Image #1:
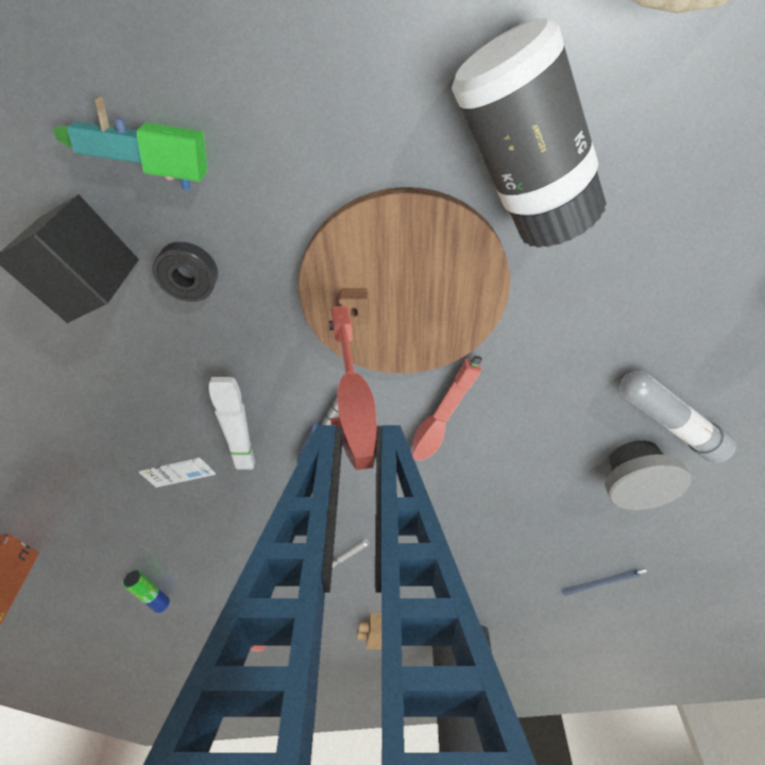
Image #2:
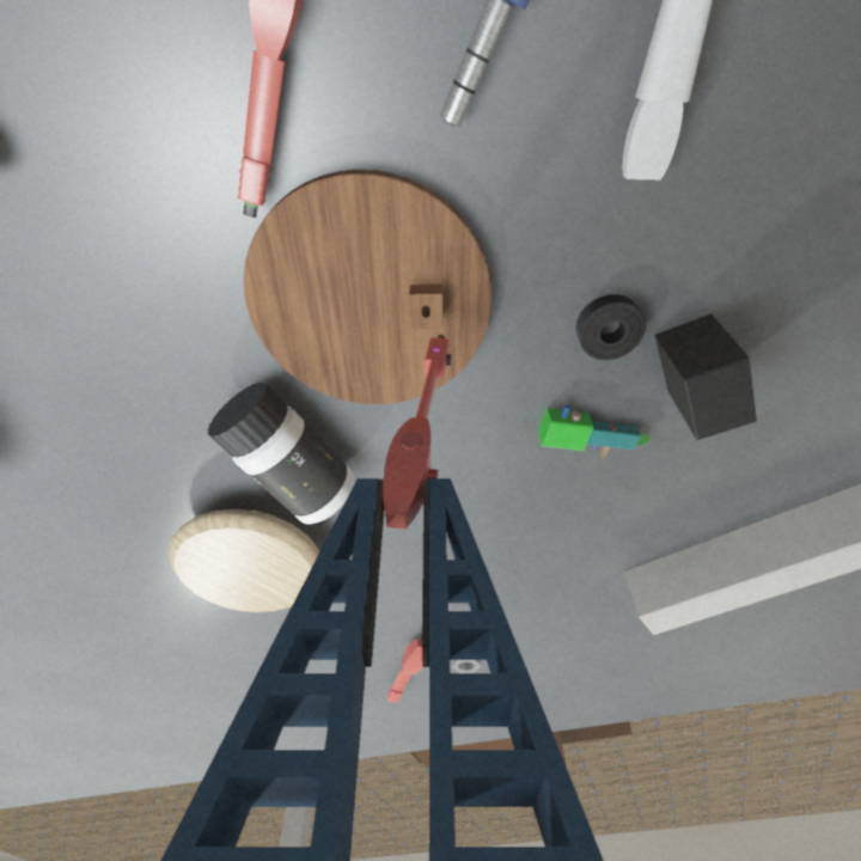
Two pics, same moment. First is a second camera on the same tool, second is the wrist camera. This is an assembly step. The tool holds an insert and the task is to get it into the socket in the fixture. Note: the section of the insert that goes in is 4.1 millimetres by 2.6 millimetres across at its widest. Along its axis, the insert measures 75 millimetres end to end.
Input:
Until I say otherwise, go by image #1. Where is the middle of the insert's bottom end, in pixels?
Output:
(339, 308)

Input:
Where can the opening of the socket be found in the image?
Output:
(354, 312)

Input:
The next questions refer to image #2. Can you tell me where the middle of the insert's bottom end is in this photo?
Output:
(441, 339)

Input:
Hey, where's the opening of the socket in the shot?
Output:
(426, 311)

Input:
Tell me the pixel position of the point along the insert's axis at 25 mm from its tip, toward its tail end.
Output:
(429, 386)

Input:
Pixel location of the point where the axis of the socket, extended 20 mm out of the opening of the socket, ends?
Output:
(425, 342)

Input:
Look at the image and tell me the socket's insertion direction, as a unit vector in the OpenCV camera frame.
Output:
[0.00, -0.63, 0.78]

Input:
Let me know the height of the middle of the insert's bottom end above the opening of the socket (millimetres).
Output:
6.5

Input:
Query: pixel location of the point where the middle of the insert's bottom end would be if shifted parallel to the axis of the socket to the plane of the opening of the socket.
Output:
(441, 329)

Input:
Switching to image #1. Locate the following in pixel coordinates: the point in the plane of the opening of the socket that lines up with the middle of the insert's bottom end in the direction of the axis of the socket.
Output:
(340, 298)

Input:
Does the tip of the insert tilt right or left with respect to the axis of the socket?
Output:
left

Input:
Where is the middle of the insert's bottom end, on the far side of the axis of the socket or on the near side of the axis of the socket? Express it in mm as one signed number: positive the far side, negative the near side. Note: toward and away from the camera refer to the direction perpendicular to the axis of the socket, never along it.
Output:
-5.8

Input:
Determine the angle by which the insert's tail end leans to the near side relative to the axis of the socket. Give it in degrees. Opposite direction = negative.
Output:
+5

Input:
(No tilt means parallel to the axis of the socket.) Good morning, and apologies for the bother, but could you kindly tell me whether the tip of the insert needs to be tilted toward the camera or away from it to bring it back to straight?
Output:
Toward

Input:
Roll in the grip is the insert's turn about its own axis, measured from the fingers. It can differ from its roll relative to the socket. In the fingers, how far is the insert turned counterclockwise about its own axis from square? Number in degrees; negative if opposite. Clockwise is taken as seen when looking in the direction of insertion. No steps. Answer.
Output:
0
